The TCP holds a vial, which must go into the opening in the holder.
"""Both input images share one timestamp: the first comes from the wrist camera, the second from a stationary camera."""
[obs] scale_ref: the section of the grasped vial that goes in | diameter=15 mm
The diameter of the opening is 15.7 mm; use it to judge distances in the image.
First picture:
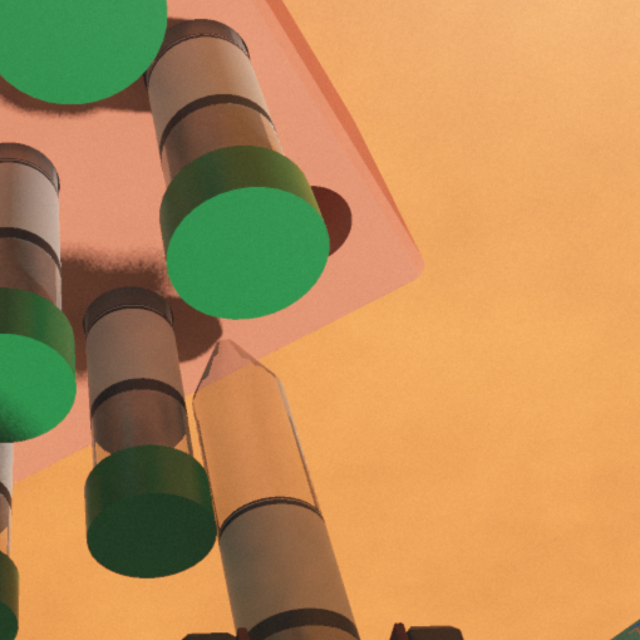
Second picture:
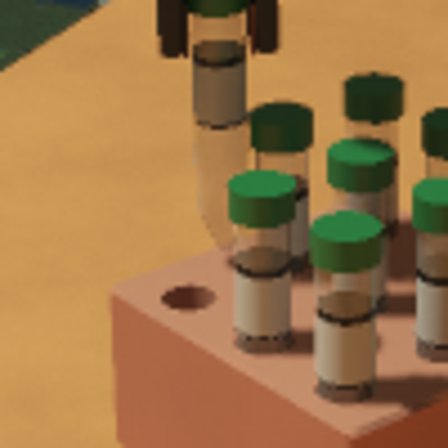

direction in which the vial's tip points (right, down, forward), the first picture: [-0.04, -0.58, 0.81]
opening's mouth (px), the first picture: (303, 226)
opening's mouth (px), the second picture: (188, 298)
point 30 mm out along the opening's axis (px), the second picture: (185, 200)
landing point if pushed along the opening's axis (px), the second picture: (225, 261)

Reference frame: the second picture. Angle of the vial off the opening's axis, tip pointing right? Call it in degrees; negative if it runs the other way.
1

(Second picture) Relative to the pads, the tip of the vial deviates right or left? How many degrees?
1° right
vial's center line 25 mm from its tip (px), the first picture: (250, 450)
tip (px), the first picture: (225, 347)
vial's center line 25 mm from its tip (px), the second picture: (222, 171)
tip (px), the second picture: (225, 249)
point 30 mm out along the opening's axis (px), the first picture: (346, 346)

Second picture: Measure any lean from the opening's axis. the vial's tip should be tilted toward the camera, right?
yes

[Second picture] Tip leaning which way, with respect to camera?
Away from the camera.
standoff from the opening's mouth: 3.8 mm
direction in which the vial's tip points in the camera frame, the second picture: [0.03, 0.90, 0.43]
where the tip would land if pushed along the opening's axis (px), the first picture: (222, 333)

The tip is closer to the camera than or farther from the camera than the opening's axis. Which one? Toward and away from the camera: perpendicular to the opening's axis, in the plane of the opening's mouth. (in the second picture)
farther

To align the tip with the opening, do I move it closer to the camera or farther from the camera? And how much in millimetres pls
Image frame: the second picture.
22.5 mm closer

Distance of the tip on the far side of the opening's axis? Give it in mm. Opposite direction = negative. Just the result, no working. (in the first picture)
17.5

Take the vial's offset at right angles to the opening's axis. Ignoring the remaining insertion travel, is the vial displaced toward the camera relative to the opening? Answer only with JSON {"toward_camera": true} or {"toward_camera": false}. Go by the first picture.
{"toward_camera": false}
